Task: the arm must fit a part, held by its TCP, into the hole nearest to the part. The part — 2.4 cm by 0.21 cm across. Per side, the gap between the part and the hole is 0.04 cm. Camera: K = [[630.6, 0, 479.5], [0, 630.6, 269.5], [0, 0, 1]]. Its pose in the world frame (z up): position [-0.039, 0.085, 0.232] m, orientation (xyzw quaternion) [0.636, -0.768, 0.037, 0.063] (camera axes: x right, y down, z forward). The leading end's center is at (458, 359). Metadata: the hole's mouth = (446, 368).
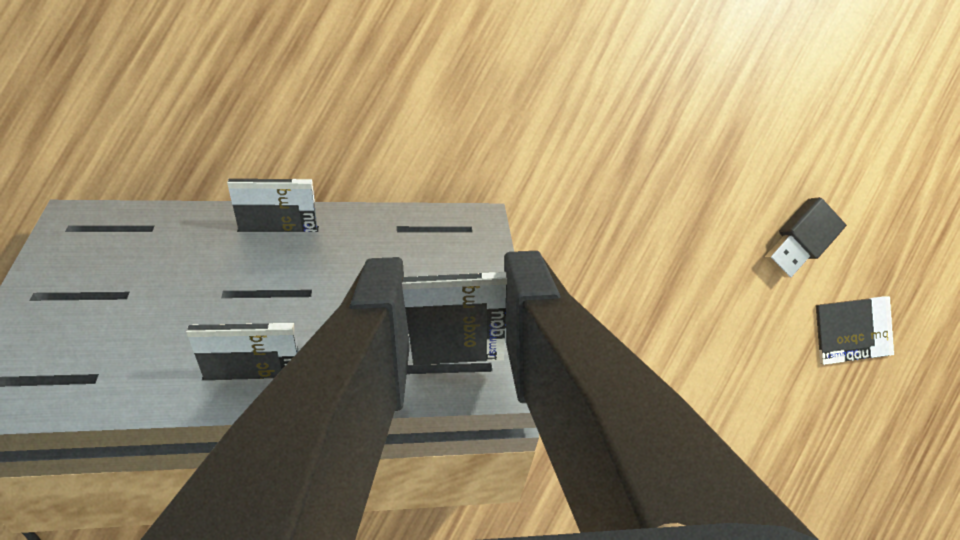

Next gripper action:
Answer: Tilt the part's tail end 5.8° right, pivoting on its leading end. Roll it 2.4° counterclockwise, as seen from its tail end. Shift the part 3.0 mm left and 0.5 mm closer to the camera. Then push it straight in.
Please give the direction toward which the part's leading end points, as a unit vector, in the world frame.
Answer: [-0.72, 0.03, -0.70]
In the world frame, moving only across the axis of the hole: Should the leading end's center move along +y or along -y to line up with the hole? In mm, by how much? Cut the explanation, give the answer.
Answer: +y, 3.0 mm
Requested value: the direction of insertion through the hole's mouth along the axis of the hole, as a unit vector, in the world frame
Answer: [-0.70, 0.13, -0.70]
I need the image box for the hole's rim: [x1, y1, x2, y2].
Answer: [399, 362, 492, 374]
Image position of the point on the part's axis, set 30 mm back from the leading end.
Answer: (454, 283)
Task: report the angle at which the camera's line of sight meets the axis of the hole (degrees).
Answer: 35.7°
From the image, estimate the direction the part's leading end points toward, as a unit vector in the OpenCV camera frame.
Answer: [0.00, 0.69, 0.72]
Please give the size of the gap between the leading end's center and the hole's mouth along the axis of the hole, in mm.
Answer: 3.7 mm
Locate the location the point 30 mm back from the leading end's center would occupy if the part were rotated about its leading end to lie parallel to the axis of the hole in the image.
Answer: (468, 282)
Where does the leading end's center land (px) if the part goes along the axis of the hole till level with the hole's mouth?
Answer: (457, 368)
